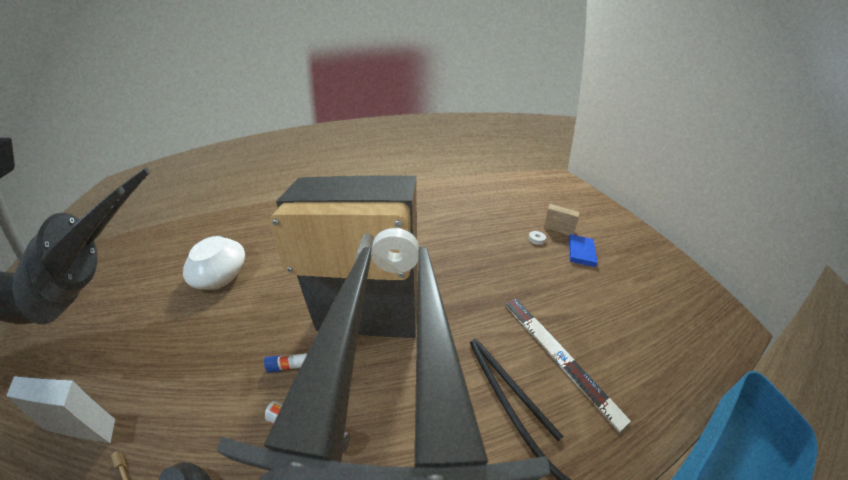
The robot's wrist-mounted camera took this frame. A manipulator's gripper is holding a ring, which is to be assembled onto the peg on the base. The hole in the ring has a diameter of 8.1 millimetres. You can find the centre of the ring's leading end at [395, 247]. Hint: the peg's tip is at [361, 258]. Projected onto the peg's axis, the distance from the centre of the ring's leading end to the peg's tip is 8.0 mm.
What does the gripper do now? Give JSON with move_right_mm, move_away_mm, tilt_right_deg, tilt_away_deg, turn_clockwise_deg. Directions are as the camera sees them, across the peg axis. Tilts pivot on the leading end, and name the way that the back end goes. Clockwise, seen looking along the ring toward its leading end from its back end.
{"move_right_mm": -16.2, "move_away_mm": 19.8, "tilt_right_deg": -3, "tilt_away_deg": -2, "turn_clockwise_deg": 0}
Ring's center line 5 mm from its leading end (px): [395, 253]
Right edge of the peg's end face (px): [368, 259]
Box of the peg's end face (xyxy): [355, 252, 368, 263]
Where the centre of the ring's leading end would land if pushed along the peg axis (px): [397, 238]
